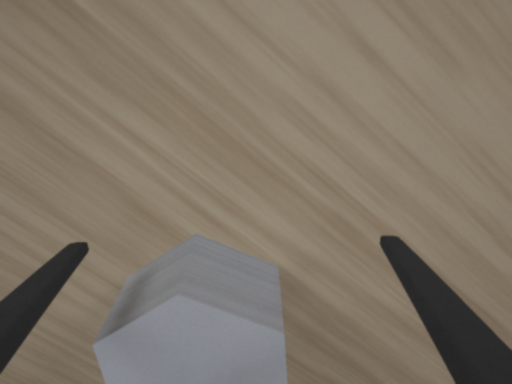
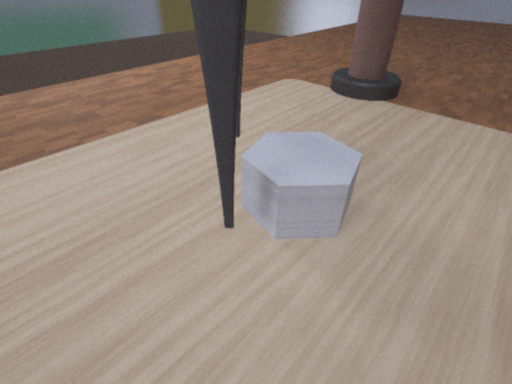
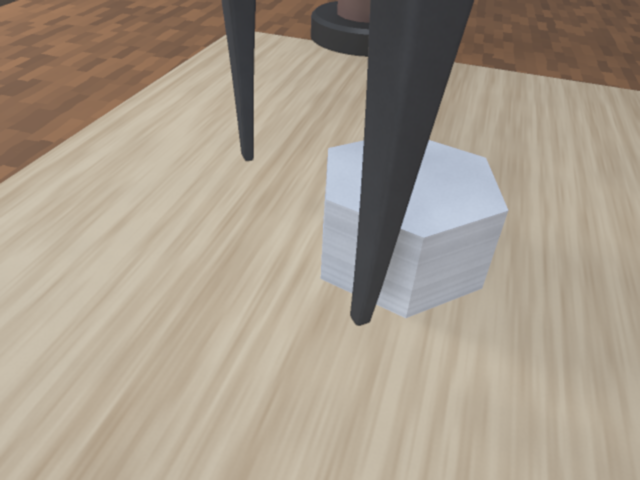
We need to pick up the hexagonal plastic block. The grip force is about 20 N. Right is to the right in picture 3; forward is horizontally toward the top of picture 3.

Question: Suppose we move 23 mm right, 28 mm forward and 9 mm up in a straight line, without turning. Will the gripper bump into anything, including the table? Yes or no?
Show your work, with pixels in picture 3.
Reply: Path of the gripper's tip: (293, 224) to (349, 171)
Height above the table: 17 mm to 26 mm
After 24 mm, a finger hits the hexagonal plastic block at (409, 231).
Answer: Yes
